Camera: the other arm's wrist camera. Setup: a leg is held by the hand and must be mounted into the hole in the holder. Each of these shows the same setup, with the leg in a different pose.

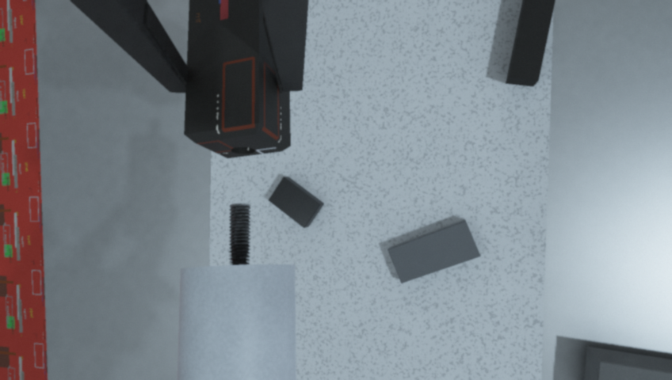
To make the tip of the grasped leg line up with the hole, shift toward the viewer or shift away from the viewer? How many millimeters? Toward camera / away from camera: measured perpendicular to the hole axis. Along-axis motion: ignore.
away, 4.3 mm
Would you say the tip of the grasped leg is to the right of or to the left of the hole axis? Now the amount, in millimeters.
left, 0.7 mm
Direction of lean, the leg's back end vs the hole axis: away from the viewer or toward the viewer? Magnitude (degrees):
toward, 1°
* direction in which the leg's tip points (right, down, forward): [-0.04, -0.98, 0.21]
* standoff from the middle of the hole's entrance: 17.3 mm

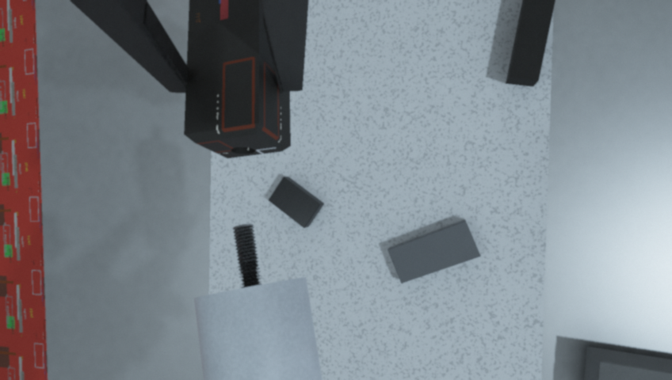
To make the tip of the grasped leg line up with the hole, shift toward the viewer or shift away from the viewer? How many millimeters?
away, 2.7 mm
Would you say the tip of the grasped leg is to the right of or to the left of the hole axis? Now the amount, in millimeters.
right, 0.2 mm
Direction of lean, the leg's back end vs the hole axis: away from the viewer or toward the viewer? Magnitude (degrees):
toward, 2°
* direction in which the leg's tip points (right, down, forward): [-0.18, -0.96, 0.21]
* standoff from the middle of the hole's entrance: 23.0 mm

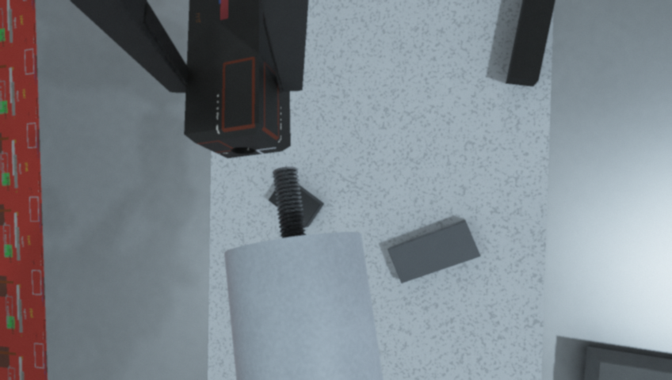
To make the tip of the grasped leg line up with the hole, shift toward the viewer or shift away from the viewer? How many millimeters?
away, 28.7 mm
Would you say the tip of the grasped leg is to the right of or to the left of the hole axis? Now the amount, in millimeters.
right, 10.7 mm
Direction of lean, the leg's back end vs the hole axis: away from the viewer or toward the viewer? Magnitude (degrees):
toward, 2°
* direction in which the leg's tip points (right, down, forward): [-0.14, -0.97, 0.21]
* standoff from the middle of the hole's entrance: 13.4 mm

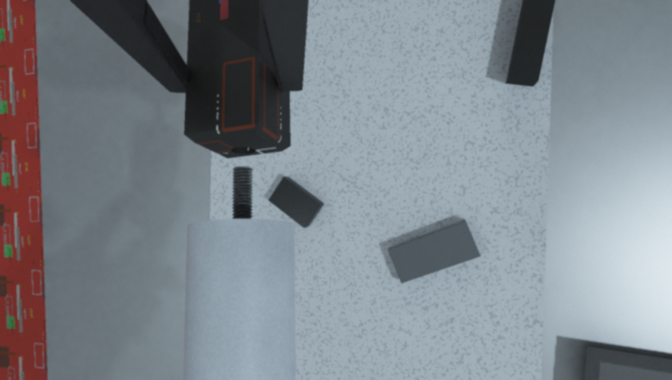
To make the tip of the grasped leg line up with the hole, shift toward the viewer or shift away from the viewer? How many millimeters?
0.0 mm
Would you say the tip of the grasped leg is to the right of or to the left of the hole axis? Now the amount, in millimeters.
0.0 mm
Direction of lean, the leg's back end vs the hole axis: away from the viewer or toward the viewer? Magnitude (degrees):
0°
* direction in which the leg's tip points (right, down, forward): [-0.04, -0.98, 0.20]
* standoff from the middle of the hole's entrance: 5.5 mm

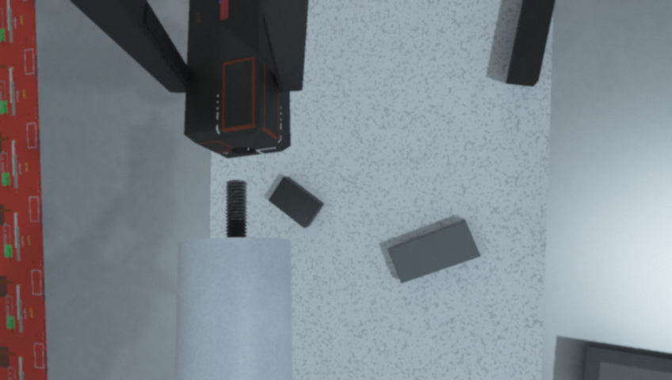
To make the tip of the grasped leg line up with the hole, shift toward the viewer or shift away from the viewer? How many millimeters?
away, 4.0 mm
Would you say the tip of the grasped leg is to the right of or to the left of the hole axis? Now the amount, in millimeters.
left, 1.7 mm
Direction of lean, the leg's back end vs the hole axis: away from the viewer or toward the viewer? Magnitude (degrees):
0°
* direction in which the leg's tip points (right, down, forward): [-0.04, -0.98, 0.20]
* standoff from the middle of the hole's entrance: 10.6 mm

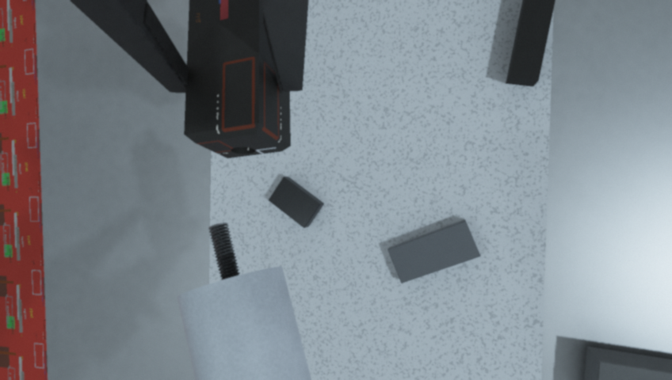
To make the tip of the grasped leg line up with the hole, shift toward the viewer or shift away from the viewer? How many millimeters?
toward, 5.8 mm
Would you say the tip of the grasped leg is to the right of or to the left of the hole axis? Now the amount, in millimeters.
left, 6.8 mm
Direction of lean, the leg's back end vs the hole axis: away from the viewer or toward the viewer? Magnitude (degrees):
toward, 5°
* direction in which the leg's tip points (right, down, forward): [-0.29, -0.93, 0.21]
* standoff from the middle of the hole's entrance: 21.7 mm

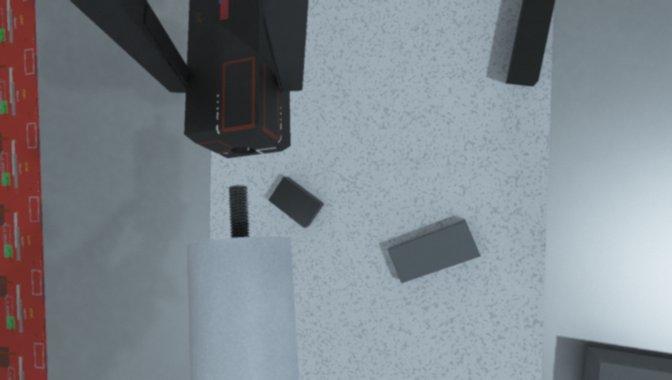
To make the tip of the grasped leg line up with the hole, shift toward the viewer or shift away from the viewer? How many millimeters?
toward, 5.3 mm
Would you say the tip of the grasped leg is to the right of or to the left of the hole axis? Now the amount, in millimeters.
left, 1.3 mm
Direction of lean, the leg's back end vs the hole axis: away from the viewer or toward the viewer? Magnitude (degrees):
toward, 1°
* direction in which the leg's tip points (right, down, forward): [-0.09, -0.97, 0.21]
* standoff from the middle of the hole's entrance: 10.0 mm

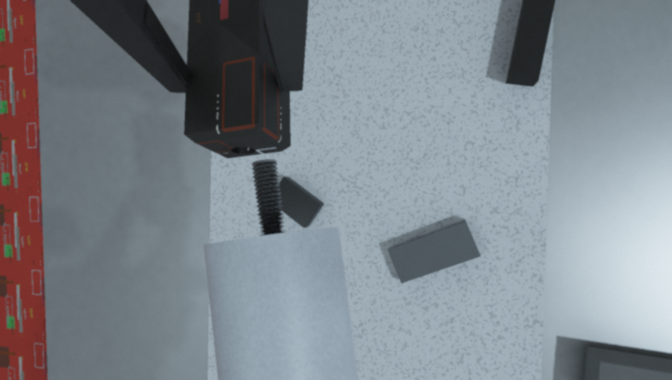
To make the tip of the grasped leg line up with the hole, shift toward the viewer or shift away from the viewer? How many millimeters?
away, 28.2 mm
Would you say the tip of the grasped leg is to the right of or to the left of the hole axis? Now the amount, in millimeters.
right, 5.4 mm
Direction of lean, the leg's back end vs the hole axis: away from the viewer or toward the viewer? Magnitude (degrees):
away, 4°
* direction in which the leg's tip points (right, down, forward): [-0.13, -0.98, 0.11]
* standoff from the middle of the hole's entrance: 11.3 mm
